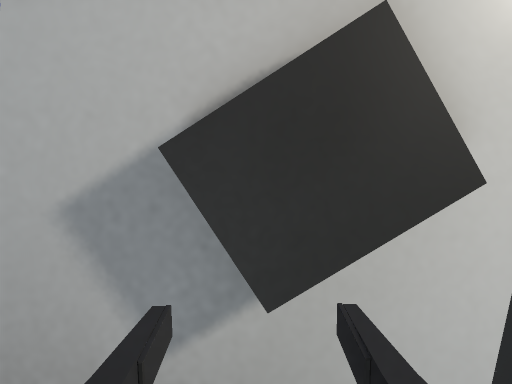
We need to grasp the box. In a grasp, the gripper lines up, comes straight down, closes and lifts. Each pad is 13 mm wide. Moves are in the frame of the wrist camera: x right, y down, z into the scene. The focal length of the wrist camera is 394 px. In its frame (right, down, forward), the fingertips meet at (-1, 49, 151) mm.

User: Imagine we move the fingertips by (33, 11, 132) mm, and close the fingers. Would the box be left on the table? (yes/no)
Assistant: yes

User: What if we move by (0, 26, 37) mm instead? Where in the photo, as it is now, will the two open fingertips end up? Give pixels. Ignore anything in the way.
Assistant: (188, 350) and (320, 348)

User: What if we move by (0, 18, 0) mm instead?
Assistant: (172, 367) and (336, 366)
